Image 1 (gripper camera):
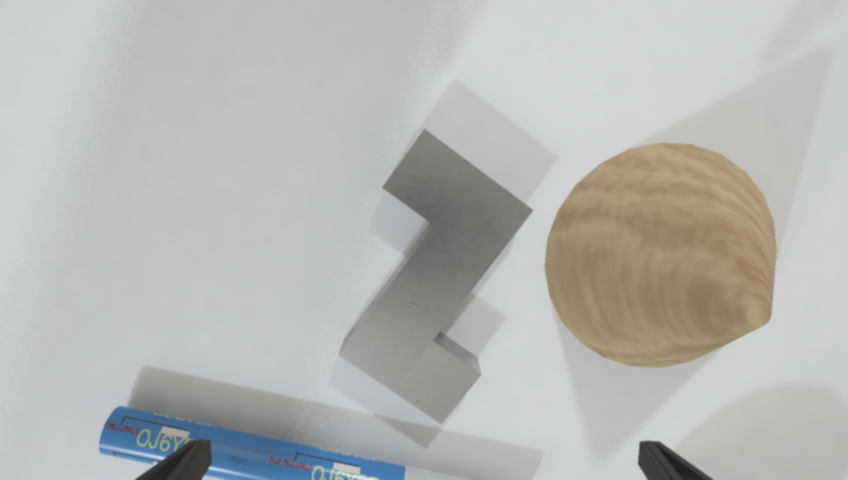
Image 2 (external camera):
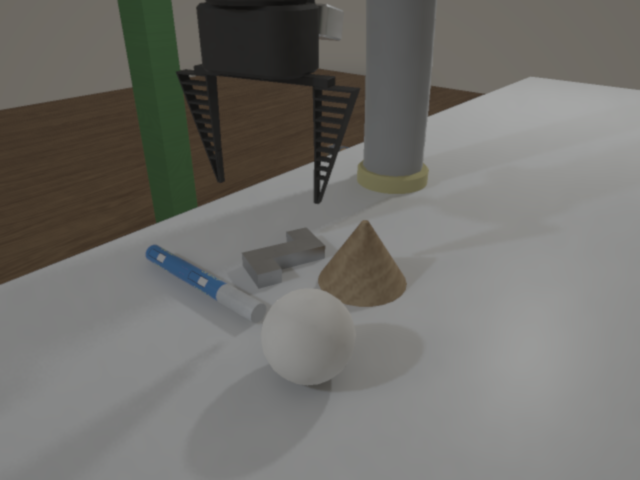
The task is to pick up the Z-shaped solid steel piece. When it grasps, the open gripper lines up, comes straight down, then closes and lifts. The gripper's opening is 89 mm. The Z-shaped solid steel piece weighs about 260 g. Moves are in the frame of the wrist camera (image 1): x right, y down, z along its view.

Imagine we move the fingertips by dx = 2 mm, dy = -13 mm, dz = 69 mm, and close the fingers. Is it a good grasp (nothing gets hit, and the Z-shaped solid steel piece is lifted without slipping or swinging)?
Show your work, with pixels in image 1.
Open fingertips: (294, 334) and (564, 334)
Their height above the table: 7 mm
Way in: clear.
The fingers overlap it by 7 mm from their tips.
Width at the pads: 31 mm
Once gripped, the pads press on it about 25° from head-on.
Weight: about 260 g
Center of mass: (433, 278), 22 mm horizontally from the middle of where it's gripped
The pads can hold that.
Answer: Yes

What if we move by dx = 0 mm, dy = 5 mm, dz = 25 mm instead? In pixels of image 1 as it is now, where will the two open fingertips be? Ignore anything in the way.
(248, 436) and (601, 437)

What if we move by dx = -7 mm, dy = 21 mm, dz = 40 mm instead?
(238, 471) and (557, 472)

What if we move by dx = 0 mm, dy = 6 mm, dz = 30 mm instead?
(254, 431) and (594, 432)

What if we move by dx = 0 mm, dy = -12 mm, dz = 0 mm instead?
(211, 396) and (638, 397)
